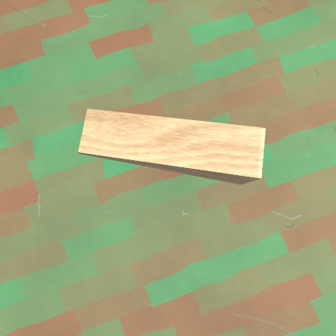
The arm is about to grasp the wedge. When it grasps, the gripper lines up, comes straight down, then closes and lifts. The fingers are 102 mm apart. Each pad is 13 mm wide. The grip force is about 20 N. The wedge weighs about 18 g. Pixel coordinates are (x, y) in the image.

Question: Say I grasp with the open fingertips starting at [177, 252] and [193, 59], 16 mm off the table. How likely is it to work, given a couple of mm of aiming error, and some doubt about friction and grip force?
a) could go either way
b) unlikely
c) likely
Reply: a
